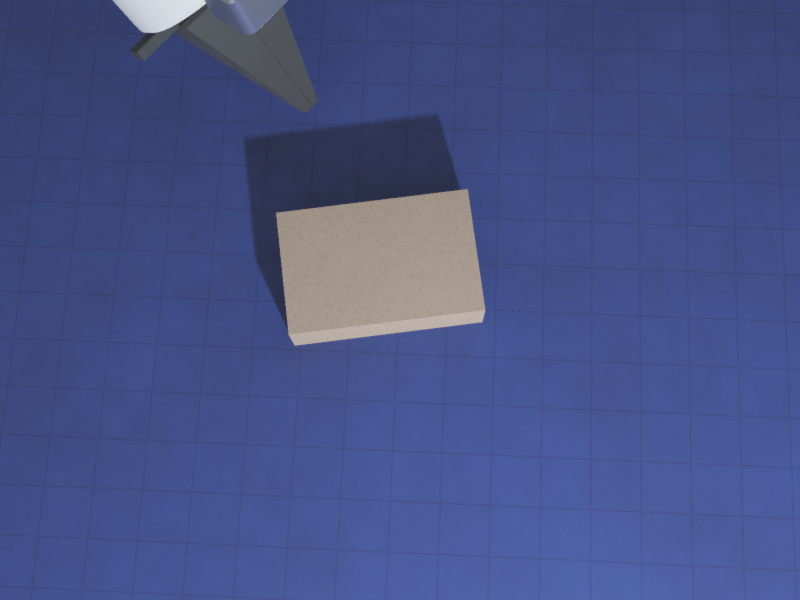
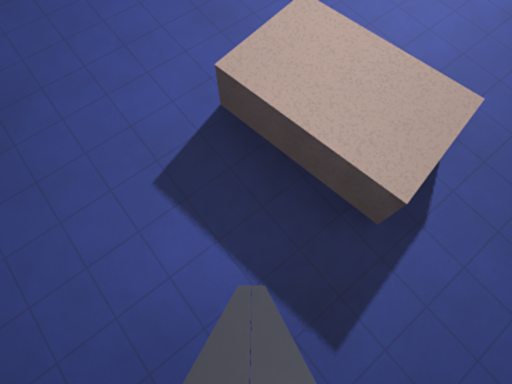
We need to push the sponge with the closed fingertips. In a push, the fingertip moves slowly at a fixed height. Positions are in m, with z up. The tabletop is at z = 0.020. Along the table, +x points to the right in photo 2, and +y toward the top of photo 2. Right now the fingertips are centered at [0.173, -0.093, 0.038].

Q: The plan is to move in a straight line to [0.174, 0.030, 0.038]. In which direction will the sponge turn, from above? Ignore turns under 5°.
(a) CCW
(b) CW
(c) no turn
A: b
